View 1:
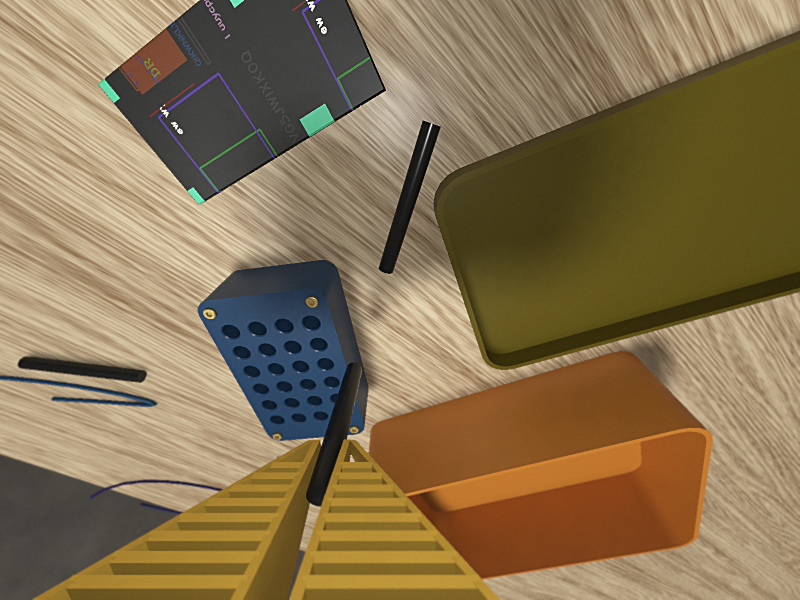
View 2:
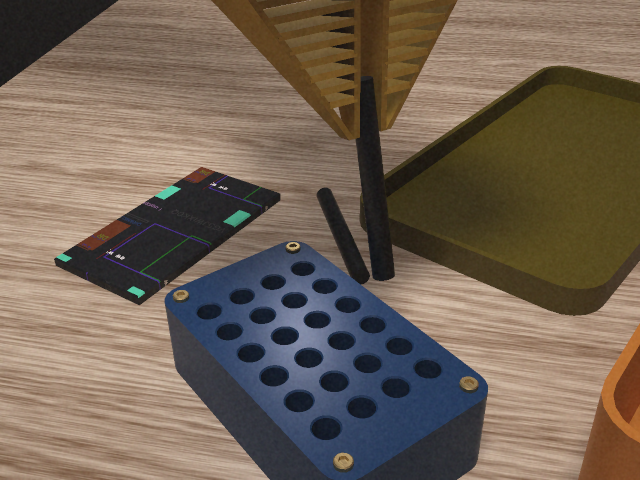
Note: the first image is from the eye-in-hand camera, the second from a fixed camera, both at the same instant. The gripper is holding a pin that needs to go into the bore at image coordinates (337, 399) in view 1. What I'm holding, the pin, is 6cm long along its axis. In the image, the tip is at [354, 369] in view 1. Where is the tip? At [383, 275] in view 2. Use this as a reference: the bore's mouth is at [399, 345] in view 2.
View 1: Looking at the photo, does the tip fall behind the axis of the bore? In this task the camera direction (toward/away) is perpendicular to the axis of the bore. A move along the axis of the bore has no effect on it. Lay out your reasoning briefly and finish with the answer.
View 1: tip at [354, 369], bore at [337, 399]
View 2: tip at [383, 275], bore at [399, 345]
Let g be the gap along the axis, d the offset away from view 1's camera, and s the offset to the right in view 1
s ≈ 4.9 mm
In view 1 it looks -13.2 mm out along the axis: 0.77 g + 0.64 d - 0.01 s = -13.2
In view 2 it looks 20.6 mm out along the axis: 0.75 g - 0.61 d + 0.27 s = 20.6
Solving: g = 4.5 mm, d = -26.0 mm
Answer: No
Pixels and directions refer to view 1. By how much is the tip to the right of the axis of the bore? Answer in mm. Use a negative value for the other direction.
4.9
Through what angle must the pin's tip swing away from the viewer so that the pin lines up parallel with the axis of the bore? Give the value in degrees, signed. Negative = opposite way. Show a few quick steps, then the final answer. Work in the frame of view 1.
If it were straight, the pin would be seen about 45° from end-on
It's seen about 32° from end-on
Its tail end leans 45 - 32 = 13° toward the viewer, so its tip points away from the viewer
Answer: -13
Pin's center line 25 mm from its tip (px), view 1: [344, 405]
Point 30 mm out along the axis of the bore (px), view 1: [325, 458]
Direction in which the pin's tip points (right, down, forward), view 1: [0.00, -0.31, 0.95]
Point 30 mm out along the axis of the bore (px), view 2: [404, 257]
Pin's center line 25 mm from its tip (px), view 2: [374, 198]
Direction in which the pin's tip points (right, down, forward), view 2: [0.14, 0.91, 0.38]
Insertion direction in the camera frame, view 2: [0.02, 0.82, 0.57]
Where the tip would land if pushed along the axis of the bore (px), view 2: [383, 287]
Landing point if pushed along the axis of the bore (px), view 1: [355, 362]
